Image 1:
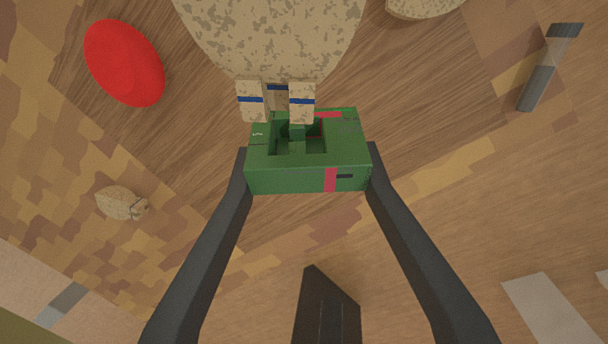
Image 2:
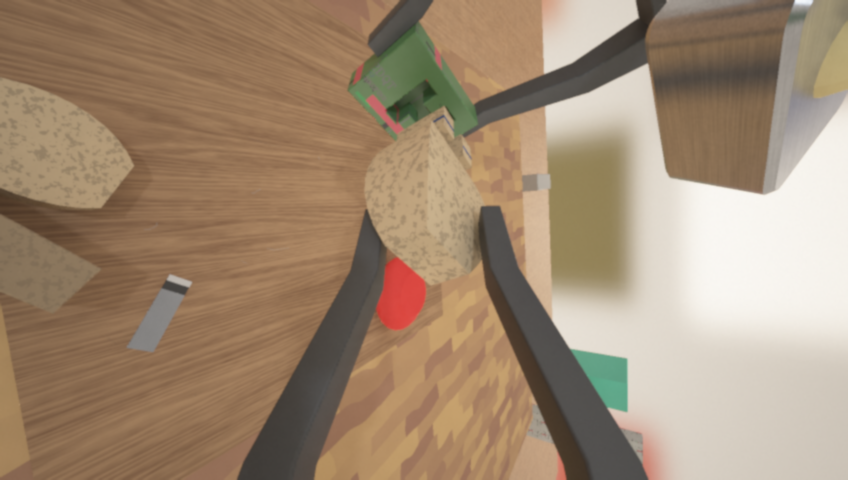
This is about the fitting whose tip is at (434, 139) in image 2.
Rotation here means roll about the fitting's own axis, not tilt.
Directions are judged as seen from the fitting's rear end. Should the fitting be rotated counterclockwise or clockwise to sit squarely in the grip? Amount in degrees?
31° clockwise
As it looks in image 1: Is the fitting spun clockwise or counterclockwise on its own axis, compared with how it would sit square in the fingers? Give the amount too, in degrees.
31° counterclockwise
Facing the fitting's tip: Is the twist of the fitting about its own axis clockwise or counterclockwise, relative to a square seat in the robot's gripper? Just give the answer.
clockwise
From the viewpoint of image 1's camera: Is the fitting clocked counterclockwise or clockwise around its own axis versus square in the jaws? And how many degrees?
31° counterclockwise
